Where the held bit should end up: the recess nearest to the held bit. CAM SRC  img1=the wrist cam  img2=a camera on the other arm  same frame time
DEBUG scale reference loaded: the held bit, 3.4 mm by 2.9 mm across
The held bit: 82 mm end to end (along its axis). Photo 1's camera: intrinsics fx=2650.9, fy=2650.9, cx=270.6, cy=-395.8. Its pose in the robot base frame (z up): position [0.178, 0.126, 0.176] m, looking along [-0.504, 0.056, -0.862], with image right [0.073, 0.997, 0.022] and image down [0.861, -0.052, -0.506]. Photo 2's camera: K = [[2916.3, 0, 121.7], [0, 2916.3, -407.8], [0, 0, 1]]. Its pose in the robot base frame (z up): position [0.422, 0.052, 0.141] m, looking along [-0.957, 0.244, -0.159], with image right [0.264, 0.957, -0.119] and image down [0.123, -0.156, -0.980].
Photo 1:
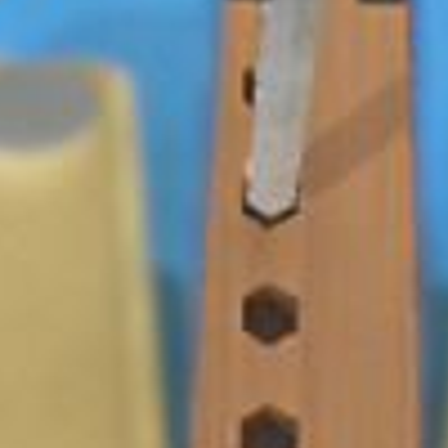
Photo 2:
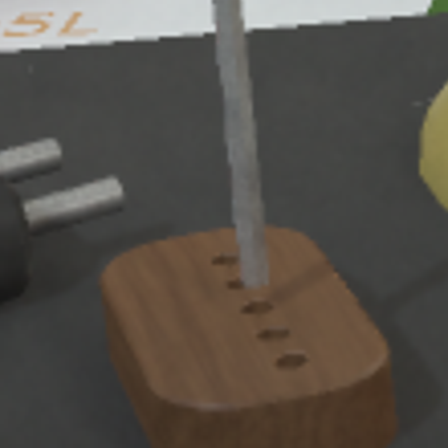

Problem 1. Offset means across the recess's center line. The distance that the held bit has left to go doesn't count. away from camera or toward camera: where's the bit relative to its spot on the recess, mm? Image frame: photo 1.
toward camera, 0.7 mm
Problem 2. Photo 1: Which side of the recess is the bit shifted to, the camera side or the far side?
The camera side, 0.7 mm.
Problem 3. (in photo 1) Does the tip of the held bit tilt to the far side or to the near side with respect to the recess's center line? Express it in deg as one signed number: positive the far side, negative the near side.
1
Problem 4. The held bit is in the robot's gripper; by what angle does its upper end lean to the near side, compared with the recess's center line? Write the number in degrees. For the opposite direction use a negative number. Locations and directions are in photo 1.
1
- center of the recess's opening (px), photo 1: [270, 196]
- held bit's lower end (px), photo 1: [270, 191]
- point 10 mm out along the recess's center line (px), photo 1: [273, 145]
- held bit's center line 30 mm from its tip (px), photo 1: [290, 27]
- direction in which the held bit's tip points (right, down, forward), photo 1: [-0.03, 0.49, 0.87]
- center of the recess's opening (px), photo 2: [257, 307]
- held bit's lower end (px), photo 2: [255, 282]
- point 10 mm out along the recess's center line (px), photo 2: [247, 222]
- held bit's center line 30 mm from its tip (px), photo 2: [229, 26]
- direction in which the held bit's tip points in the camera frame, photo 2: [0.10, 0.98, 0.18]
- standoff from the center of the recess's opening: 0.32 cm
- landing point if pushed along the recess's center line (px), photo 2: [258, 309]
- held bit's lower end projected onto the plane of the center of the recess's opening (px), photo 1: [269, 206]
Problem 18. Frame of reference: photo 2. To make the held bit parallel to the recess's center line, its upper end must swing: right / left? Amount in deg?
left, 1°
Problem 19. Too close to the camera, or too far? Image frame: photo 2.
Too close.
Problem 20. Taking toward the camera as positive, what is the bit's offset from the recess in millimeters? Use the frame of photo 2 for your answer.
0.7 mm
